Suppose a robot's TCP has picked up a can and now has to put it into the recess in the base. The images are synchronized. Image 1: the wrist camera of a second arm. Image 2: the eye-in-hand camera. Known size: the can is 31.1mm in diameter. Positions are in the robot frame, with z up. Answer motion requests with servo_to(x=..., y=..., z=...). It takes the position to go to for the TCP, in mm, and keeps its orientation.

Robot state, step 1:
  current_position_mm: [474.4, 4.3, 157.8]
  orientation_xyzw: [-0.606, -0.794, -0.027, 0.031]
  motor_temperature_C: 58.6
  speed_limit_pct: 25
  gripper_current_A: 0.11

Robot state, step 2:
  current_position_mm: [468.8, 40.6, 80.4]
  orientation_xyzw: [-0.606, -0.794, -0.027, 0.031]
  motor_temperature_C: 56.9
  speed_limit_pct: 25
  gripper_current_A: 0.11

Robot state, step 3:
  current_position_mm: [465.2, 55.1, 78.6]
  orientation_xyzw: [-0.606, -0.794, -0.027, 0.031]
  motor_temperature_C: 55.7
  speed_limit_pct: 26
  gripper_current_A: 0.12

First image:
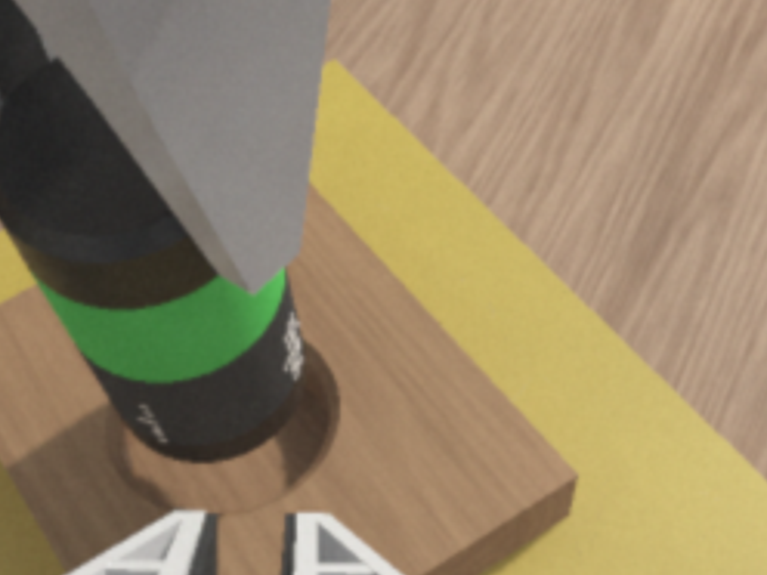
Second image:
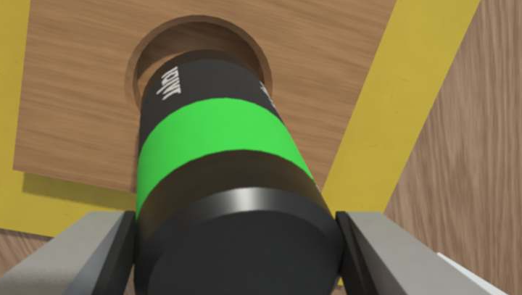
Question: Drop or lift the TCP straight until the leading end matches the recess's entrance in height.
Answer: servo_to(x=465.2, y=55.1, z=67.1)
